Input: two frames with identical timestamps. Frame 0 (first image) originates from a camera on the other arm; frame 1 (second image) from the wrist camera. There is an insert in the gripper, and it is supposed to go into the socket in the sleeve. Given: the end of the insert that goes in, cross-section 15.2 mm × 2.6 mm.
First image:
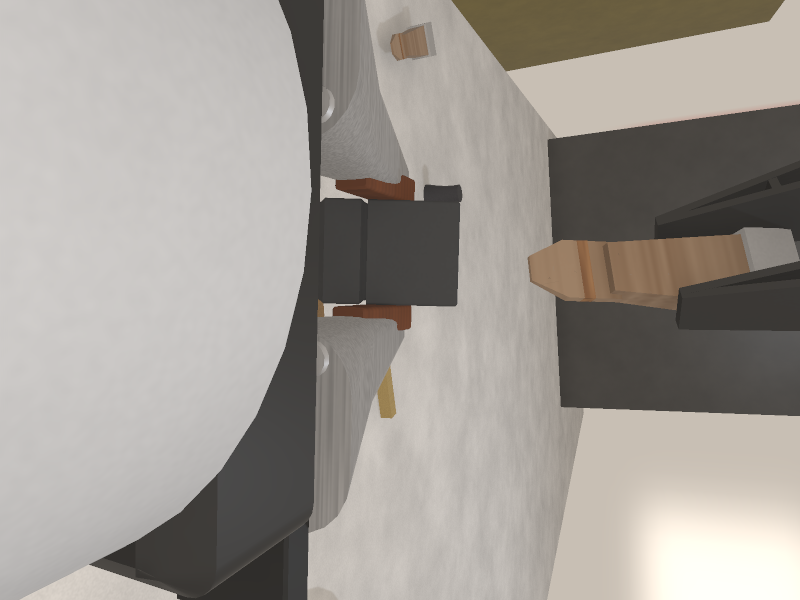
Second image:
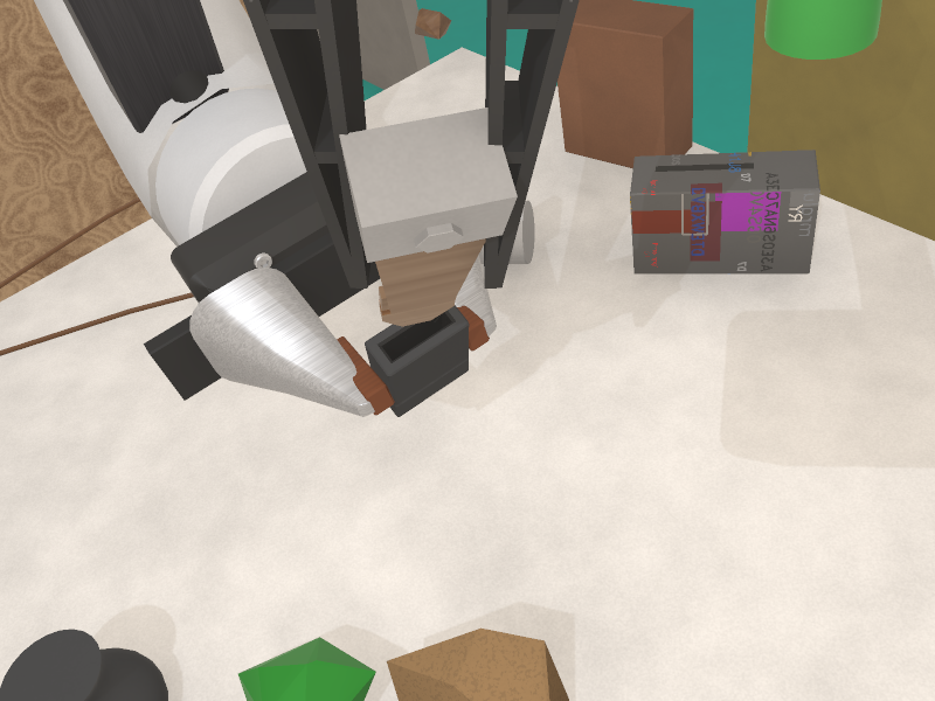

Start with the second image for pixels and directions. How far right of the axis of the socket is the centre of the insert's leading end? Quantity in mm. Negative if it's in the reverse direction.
0.2
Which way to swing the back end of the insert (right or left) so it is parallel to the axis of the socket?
Left
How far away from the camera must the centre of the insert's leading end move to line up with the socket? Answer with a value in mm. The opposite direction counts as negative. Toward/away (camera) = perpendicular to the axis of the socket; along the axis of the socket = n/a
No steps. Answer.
5.7
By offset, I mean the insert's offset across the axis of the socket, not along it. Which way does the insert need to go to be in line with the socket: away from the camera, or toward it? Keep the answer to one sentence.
It needs to go away from the camera.
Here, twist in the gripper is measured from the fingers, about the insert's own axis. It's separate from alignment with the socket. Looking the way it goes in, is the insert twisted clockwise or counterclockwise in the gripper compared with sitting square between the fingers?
It's twisted counterclockwise in the gripper.
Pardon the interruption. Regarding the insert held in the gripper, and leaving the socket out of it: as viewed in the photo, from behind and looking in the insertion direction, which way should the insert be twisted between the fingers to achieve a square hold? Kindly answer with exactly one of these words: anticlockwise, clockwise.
clockwise
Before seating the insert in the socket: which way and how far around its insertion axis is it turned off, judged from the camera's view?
clockwise 21°
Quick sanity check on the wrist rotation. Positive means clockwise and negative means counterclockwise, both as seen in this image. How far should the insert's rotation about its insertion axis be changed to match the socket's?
-21°
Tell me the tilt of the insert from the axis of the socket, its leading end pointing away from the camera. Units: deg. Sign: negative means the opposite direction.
7
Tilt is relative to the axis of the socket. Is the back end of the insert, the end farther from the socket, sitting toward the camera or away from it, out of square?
Toward the camera
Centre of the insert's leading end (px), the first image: (529, 268)
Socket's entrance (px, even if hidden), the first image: (455, 255)
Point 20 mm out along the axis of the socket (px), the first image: (541, 257)
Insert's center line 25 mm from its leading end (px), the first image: (624, 272)
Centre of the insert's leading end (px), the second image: (416, 321)
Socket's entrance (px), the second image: (416, 332)
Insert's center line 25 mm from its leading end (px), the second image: (419, 279)
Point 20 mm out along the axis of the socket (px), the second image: (412, 295)
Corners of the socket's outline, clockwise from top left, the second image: (381, 345), (440, 306), (452, 320), (392, 359)
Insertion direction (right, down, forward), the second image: [0.00, 0.39, 0.92]
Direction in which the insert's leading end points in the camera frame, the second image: [-0.08, 0.28, 0.96]
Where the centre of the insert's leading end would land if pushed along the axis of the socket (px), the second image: (420, 354)
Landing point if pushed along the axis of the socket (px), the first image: (452, 266)
